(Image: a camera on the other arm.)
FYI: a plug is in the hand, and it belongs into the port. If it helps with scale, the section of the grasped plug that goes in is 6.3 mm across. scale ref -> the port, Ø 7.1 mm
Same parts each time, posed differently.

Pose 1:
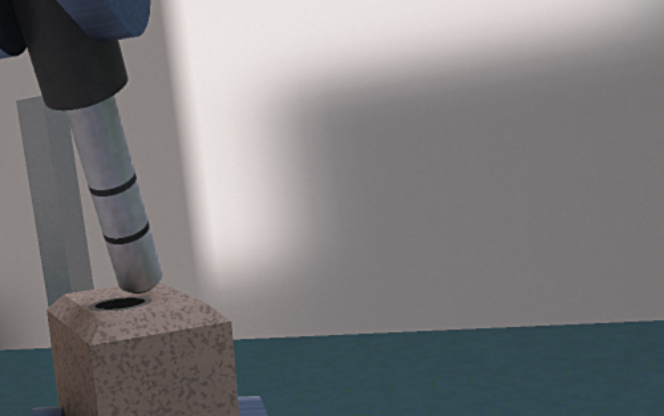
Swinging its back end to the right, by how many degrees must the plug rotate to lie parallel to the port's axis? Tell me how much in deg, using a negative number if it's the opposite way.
9
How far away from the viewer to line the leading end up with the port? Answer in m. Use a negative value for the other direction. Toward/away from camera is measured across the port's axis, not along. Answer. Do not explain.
-0.0017
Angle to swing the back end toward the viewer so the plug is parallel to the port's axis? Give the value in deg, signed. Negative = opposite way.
-23
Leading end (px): (141, 284)
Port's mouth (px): (119, 303)

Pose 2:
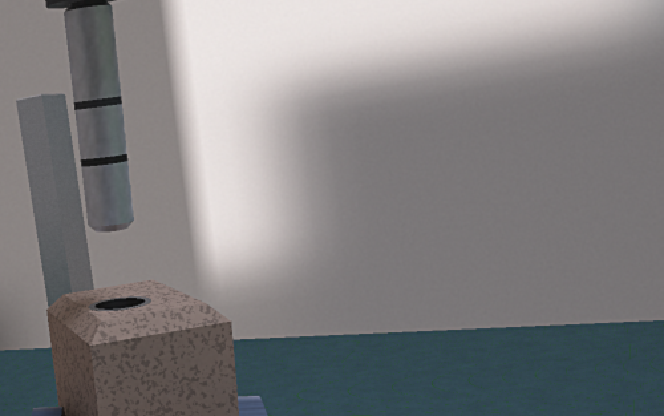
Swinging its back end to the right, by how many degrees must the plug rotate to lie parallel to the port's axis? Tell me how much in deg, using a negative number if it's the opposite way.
0
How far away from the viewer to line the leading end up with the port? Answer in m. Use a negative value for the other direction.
0.0000
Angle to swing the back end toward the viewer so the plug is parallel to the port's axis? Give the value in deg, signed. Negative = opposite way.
0
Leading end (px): (111, 229)
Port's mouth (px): (119, 303)

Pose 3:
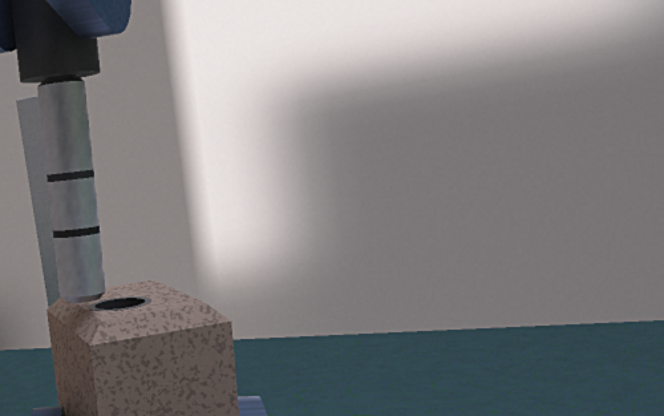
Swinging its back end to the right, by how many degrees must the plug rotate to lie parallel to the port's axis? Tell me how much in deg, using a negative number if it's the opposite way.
-1
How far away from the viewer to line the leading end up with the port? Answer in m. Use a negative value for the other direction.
0.0023
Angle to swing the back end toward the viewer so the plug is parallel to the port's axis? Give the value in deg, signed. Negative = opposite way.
3
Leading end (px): (83, 300)
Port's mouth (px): (119, 303)
